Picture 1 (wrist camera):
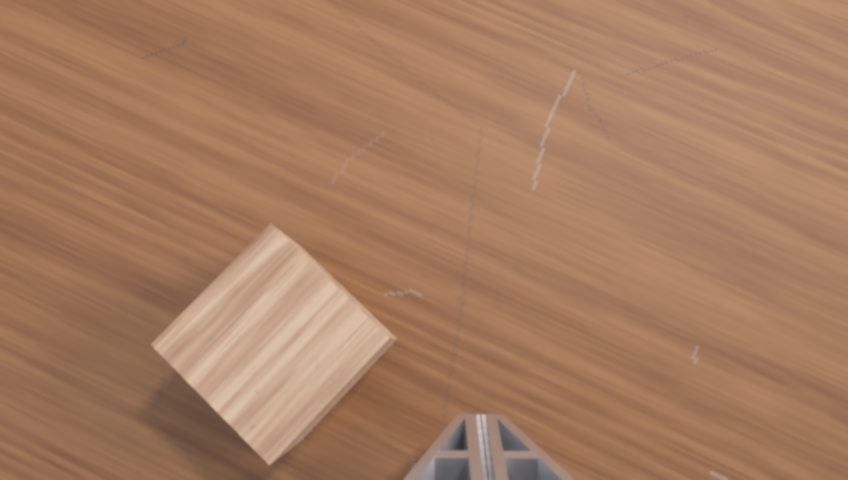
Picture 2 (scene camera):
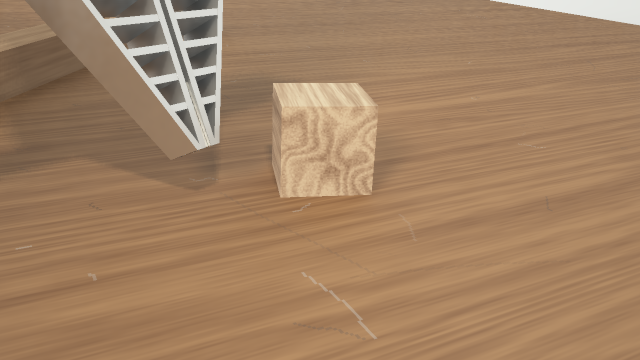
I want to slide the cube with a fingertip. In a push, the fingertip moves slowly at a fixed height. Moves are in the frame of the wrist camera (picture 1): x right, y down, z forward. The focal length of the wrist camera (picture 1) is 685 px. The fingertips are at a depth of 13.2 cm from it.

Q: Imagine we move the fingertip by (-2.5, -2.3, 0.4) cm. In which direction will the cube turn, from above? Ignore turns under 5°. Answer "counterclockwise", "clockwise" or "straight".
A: counterclockwise

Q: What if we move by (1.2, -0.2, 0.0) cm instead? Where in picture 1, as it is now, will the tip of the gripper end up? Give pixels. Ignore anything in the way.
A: (543, 435)

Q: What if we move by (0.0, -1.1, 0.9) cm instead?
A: (475, 380)

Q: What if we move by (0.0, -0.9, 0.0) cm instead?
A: (479, 398)
